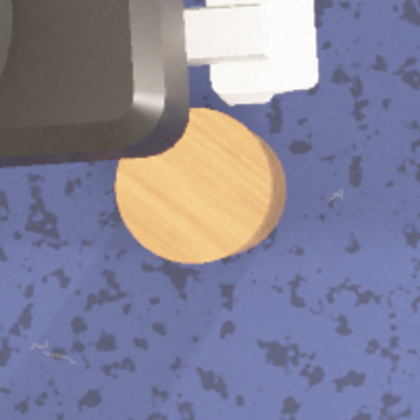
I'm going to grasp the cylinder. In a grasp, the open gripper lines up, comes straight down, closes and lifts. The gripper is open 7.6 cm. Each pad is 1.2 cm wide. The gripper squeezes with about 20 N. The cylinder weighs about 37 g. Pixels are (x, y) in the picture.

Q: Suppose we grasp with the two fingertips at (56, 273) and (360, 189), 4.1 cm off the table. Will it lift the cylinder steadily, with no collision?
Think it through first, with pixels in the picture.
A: Way in: clear.
The fingers overlap it by 2.2 cm from their tips.
Width at the pads: 3.2 cm
Once gripped, the pads press on it about 20° from head-on.
Weight: about 37 g
Center of mass: (208, 187), 1.1 cm horizontally from the middle of where it's gripped
The pads can hold that.
Answer: Yes.
